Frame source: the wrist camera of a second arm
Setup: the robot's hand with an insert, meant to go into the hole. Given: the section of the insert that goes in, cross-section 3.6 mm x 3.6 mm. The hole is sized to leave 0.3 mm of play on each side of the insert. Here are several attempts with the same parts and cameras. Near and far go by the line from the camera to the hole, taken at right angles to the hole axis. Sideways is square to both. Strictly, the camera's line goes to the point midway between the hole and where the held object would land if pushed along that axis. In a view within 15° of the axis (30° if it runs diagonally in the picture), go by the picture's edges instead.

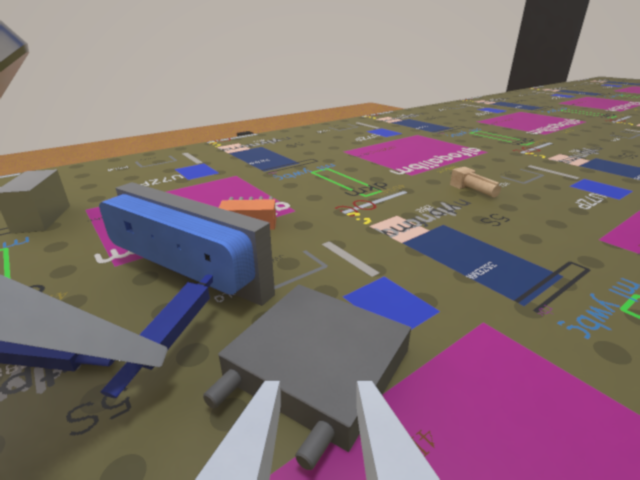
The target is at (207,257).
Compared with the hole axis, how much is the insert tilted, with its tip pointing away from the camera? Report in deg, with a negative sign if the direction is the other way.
8.9
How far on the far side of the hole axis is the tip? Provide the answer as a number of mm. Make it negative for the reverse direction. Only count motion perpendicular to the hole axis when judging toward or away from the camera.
4
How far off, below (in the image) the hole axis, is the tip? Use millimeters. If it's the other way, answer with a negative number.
9
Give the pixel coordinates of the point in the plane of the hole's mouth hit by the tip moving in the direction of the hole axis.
(213,275)

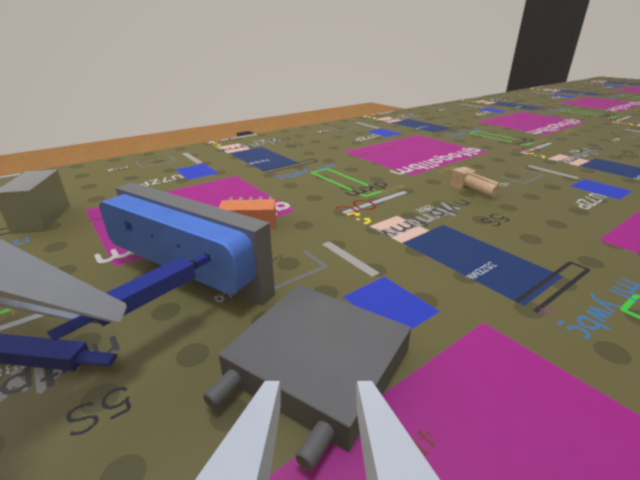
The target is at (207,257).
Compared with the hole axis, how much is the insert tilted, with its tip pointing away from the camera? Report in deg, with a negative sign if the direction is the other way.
-4.9
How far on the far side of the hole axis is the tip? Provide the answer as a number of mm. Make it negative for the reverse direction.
-1
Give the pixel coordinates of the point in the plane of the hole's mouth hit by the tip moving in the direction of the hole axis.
(208,256)

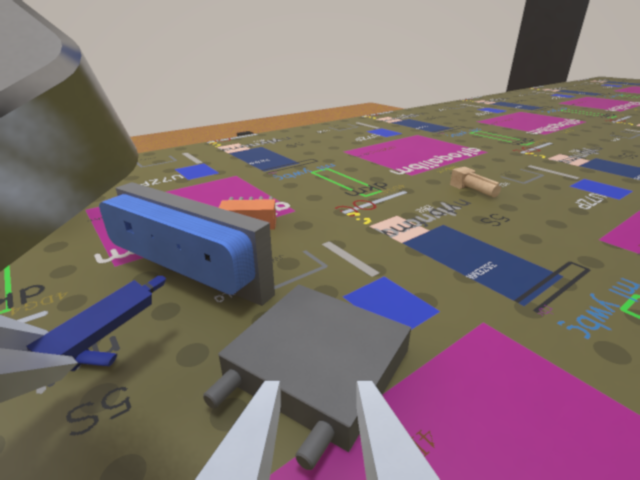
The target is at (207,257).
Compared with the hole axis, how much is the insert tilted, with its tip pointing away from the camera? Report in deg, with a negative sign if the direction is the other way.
0.5
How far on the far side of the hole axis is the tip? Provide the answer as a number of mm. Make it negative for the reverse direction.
2
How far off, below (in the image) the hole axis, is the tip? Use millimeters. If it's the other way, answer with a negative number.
-2
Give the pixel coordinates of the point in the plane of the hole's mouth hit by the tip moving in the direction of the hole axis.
(203,255)

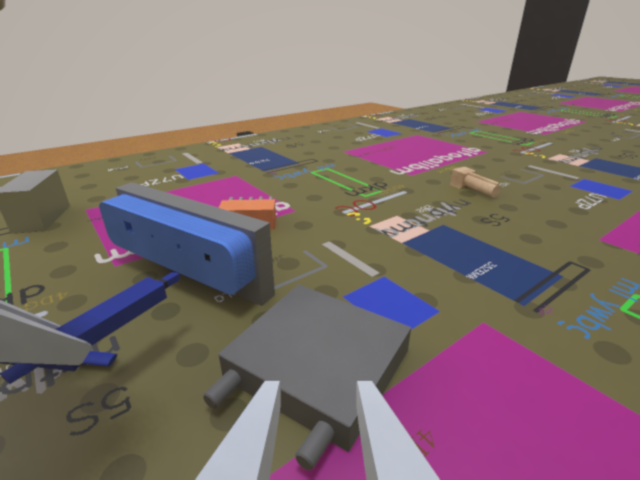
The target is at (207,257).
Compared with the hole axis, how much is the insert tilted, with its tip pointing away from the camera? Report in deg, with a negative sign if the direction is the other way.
0.0
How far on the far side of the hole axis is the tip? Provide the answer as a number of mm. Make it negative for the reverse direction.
0
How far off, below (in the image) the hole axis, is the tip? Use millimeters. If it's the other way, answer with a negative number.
0
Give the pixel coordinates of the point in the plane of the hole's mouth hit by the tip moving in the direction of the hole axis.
(207,257)

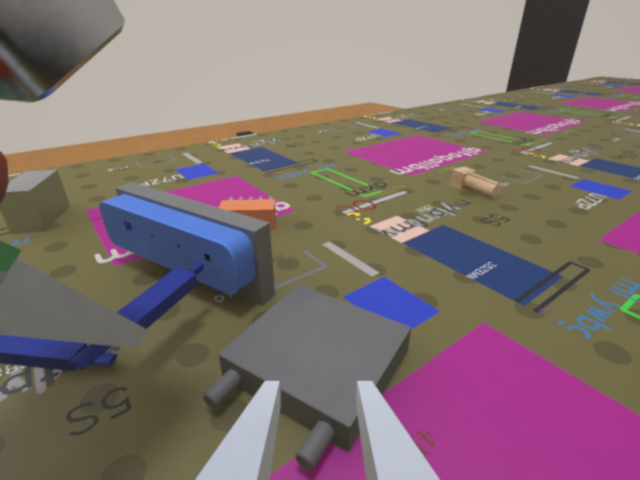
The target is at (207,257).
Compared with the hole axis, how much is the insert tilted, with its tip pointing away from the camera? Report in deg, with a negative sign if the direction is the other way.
7.6
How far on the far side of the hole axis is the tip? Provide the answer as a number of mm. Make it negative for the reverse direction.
4
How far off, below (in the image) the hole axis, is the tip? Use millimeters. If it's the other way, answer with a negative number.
2
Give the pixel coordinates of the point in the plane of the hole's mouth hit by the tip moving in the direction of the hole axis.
(205,262)
